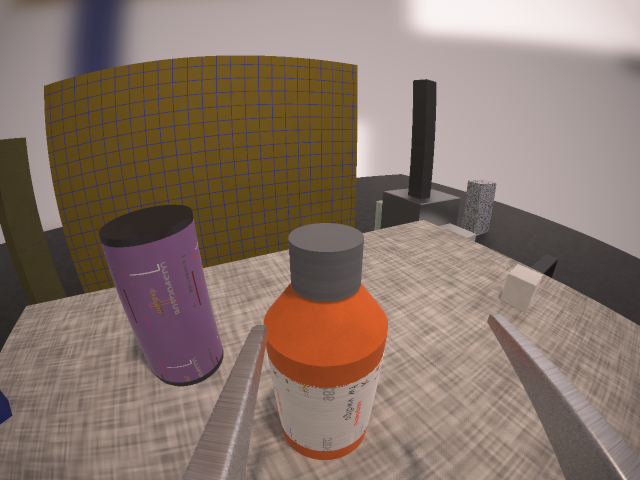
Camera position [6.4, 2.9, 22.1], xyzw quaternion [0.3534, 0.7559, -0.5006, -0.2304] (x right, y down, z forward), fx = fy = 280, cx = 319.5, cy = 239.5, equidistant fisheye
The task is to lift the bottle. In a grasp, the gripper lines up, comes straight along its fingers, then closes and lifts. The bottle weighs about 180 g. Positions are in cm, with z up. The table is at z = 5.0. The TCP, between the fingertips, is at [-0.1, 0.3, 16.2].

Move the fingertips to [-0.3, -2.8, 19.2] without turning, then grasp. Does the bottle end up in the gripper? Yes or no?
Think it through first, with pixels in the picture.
Open fingertips: [208, 217] and [427, 216]
Their height above the table: 14.2 cm
Way in: clear.
Between the pads: nothing. They close 0.8 cm to the side of it.
Answer: No

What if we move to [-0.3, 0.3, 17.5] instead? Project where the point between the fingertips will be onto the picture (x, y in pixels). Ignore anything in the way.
[397, 290]

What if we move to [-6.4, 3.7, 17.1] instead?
[514, 260]
